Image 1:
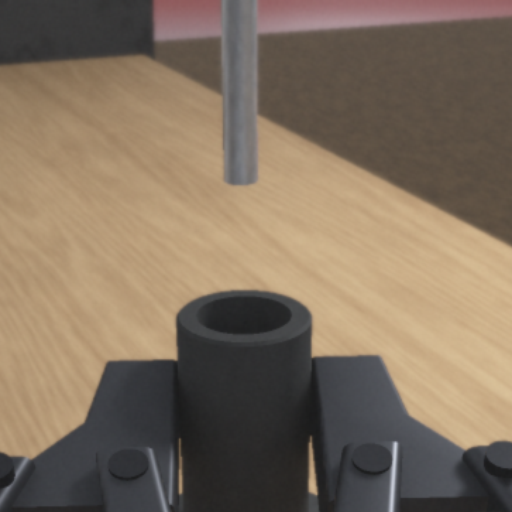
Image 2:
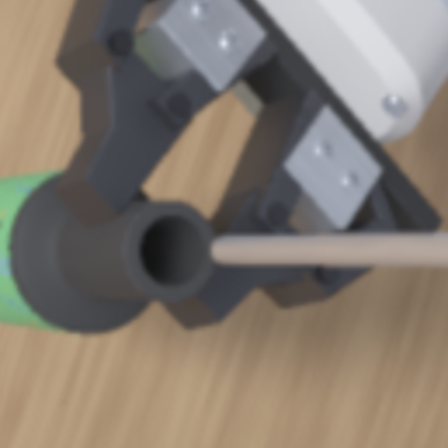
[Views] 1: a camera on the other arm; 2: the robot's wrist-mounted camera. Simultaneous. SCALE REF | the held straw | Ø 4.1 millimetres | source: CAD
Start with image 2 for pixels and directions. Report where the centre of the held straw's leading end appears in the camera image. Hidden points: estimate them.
(223,250)
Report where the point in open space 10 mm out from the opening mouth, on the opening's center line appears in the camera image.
(198,250)
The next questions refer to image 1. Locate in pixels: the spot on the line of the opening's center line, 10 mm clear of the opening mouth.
(243,239)
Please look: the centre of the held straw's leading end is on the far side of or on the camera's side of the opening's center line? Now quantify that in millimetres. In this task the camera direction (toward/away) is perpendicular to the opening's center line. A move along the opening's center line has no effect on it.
camera's side, 0.4 mm
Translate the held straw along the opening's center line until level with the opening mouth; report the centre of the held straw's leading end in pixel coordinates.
(242,316)
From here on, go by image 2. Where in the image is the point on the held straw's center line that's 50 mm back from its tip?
(406,250)
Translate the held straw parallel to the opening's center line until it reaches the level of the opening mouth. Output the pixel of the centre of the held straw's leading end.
(174,250)
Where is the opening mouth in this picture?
(171,250)
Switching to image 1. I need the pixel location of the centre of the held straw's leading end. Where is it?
(240,180)
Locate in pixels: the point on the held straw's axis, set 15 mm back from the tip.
(239,51)
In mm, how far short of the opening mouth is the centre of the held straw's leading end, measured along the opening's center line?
17.5 mm
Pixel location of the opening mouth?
(244,314)
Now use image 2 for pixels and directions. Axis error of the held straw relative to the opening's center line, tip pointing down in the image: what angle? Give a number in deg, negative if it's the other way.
0.0
